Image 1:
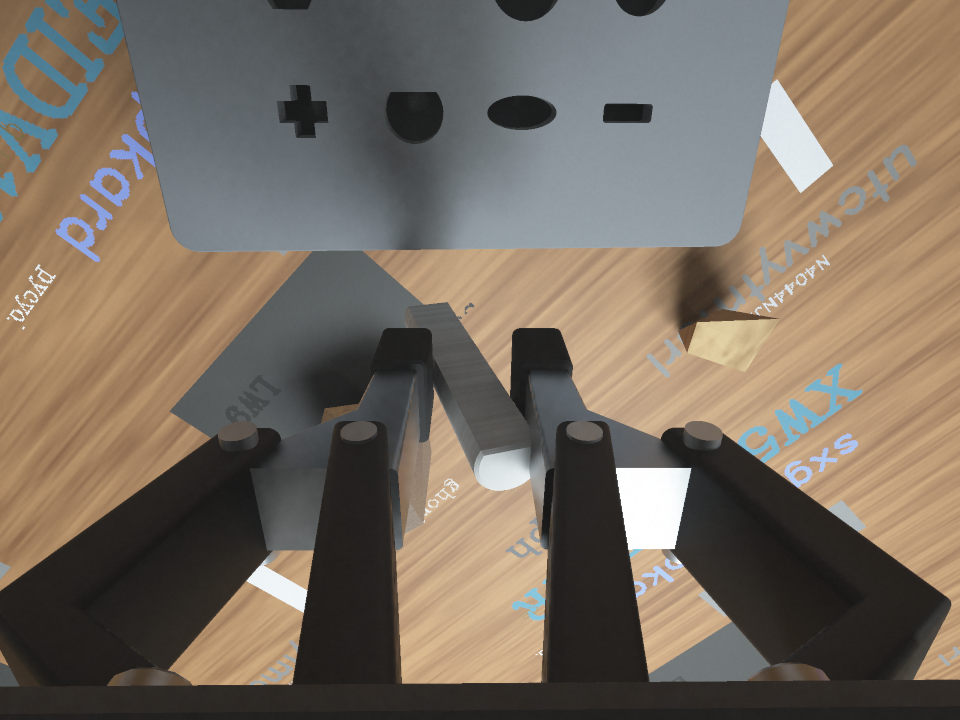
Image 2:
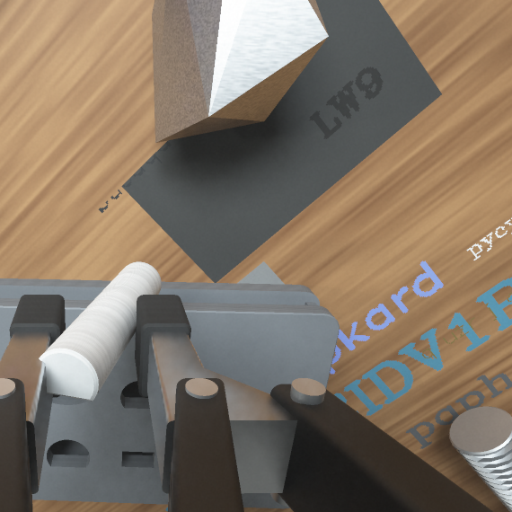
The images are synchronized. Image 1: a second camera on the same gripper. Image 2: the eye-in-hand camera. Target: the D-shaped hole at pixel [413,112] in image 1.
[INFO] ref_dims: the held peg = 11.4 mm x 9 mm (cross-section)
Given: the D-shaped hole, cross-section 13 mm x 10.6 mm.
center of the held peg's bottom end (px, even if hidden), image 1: x=427, y=315
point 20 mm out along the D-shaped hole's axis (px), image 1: x=409, y=118
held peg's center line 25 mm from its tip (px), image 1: x=456, y=367
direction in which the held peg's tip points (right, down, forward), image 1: [-0.31, -0.47, 0.83]
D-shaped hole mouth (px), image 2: x=140, y=398
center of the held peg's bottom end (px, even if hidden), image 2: x=140, y=282
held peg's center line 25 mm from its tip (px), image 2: x=114, y=315
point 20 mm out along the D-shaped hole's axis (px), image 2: x=142, y=437
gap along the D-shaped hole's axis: 11 mm
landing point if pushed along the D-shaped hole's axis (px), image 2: x=139, y=268
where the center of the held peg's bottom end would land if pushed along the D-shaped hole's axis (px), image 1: x=428, y=299
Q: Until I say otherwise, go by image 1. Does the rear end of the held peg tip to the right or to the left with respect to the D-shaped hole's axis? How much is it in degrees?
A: 14° right
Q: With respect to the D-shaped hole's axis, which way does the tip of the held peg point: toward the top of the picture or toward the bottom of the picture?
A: up
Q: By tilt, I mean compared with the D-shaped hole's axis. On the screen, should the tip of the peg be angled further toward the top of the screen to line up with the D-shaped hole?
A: No
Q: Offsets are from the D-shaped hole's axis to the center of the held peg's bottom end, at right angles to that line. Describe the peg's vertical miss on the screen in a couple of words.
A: Too far down
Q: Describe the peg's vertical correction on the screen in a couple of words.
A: Move it up
